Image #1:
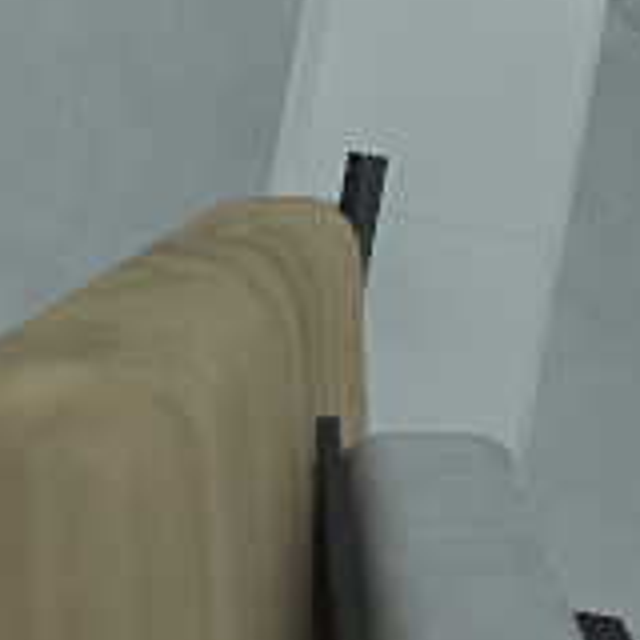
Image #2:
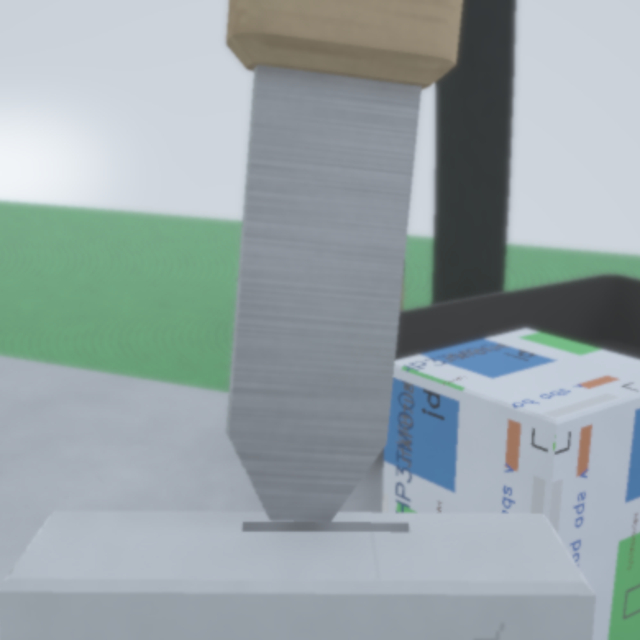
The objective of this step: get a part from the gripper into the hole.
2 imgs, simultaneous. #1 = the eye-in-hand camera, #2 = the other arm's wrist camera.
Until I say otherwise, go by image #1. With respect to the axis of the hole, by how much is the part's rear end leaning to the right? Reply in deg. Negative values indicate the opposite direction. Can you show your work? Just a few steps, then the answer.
Tip at (337, 306)
50 mm back along its center line: (265, 413)
If it were straight, that would be at (368, 518)
The difference has a component of 102.8 px to the left
At about 19.99 px/mm, that's 102.8 / 19.99 = 5.1 mm
Its rear end leans asin(5.1 / 50) = 6° that way, so its tip points to the right
So: -6

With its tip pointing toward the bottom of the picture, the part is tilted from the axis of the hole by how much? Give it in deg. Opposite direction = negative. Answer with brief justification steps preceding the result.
Tip at (337, 306)
50 mm back along its center line: (265, 413)
If it were straight, that would be at (368, 518)
The difference has a component of 102.9 px toward the top of the picture
At about 19.84 px/mm, that's 102.9 / 19.84 = 5.2 mm
Its rear end leans asin(5.2 / 50) = 6° that way, so its tip points toward the bottom of the picture
So: 6

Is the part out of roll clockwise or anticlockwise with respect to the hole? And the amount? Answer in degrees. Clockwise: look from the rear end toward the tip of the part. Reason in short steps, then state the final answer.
Across its tip, its midline runs from (329, 306) to (344, 306)
Matched to the hole, that would run from (329, 305) to (344, 308)
So it's rolled about 13° anticlockwise
So: anticlockwise, 13°

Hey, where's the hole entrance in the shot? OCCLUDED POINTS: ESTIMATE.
(347, 269)

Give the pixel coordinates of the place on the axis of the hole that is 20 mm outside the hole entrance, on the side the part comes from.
(359, 334)

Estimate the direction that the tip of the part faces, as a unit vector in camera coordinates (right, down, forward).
[0.09, 0.07, 0.99]

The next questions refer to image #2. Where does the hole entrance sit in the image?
(325, 526)

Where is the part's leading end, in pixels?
(299, 520)

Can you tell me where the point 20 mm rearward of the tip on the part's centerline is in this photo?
(317, 311)

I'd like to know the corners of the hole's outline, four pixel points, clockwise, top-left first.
(242, 521), (408, 522), (411, 532), (240, 531)

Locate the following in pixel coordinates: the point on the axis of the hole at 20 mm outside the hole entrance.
(327, 319)

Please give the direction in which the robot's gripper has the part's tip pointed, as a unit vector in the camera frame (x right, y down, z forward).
[-0.09, 0.99, 0.15]

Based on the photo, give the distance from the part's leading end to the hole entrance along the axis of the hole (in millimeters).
0.5 mm

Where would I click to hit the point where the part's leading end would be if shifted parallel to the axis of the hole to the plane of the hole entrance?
(299, 525)

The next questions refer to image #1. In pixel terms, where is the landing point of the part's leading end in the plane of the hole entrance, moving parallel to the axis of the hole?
(336, 305)

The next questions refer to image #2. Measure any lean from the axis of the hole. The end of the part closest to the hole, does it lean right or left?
It leans left.

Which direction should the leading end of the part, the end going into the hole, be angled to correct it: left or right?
right
